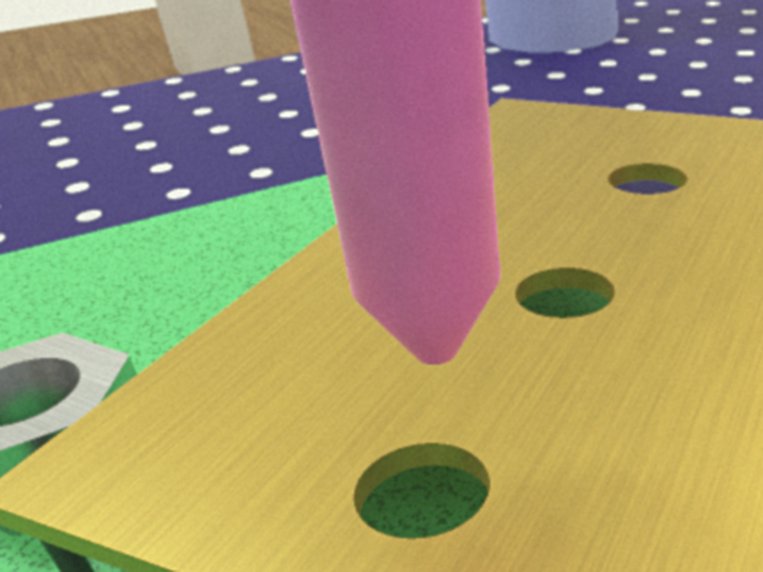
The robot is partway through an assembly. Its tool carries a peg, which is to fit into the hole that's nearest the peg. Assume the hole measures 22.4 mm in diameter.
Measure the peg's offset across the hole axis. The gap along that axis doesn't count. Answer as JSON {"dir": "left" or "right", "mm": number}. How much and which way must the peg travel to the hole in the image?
{"dir": "left", "mm": 5.6}
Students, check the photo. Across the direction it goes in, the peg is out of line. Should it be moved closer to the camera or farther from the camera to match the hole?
Closer
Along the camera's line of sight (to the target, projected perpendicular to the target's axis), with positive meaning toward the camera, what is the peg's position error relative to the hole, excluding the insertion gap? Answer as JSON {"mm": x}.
{"mm": -7.1}
